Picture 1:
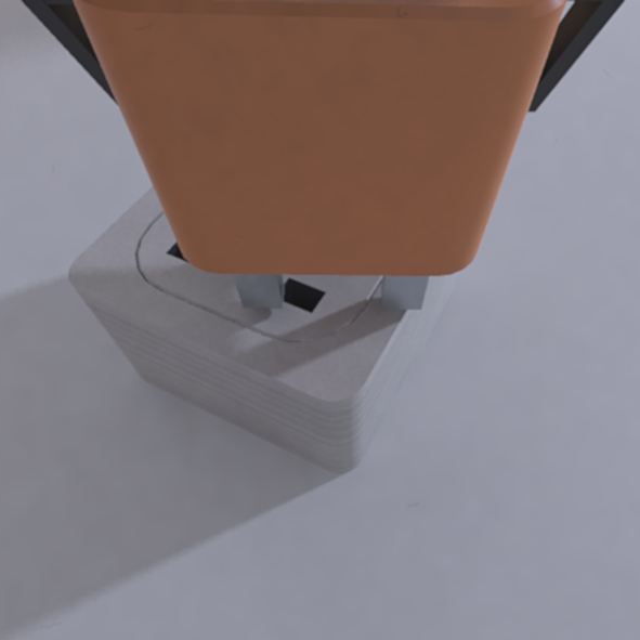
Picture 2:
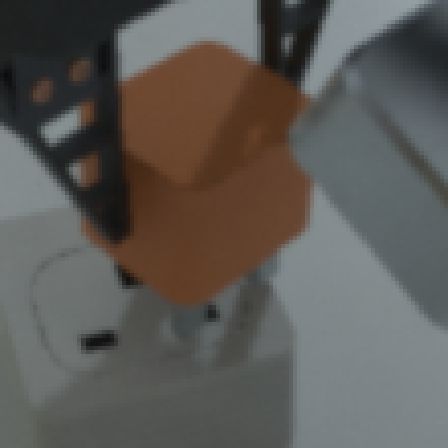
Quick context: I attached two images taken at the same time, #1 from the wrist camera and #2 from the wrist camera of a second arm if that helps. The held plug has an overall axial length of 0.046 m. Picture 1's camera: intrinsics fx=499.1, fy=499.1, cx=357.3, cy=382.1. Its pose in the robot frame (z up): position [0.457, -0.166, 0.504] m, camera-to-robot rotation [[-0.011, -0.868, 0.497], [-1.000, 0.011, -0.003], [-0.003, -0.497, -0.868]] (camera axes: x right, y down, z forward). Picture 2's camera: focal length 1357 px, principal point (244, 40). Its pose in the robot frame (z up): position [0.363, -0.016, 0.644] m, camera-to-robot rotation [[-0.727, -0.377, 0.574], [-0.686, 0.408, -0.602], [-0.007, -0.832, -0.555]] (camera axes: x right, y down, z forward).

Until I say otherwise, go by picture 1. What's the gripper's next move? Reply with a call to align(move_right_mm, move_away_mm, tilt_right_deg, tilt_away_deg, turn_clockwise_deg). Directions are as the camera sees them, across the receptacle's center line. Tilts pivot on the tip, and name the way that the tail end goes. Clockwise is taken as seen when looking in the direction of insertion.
align(-10.0, 7.2, -1, 4, 27)
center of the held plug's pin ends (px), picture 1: (333, 254)
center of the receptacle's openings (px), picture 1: (273, 236)
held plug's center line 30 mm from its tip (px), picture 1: (328, 80)
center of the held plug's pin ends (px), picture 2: (193, 279)
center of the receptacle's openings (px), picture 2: (138, 297)
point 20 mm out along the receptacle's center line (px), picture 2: (133, 225)
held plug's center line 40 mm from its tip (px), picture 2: (200, 133)
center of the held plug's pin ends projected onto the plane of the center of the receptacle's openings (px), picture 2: (193, 283)
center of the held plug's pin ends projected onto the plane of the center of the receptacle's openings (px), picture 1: (334, 259)
